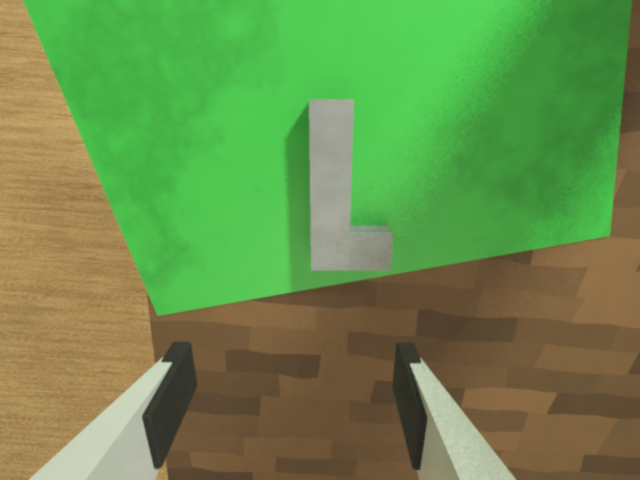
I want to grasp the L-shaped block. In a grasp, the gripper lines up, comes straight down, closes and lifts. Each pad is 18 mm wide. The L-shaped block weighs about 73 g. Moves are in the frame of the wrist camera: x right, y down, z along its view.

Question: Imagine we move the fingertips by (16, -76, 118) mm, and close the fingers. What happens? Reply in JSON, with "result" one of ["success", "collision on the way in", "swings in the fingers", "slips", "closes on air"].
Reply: {"result": "success"}

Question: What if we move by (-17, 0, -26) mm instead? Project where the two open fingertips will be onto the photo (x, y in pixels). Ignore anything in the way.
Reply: (106, 394) and (353, 395)

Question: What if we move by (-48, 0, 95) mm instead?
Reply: (170, 312) and (286, 312)
